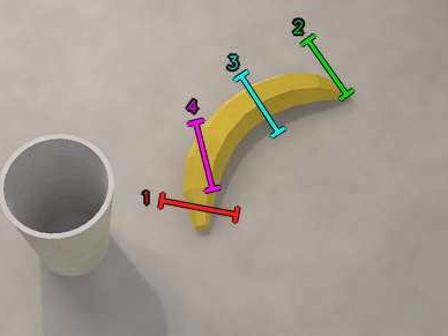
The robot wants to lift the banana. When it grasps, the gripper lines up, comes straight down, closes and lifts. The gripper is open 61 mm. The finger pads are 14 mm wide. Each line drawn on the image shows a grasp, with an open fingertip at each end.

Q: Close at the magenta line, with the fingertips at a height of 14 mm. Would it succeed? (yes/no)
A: no
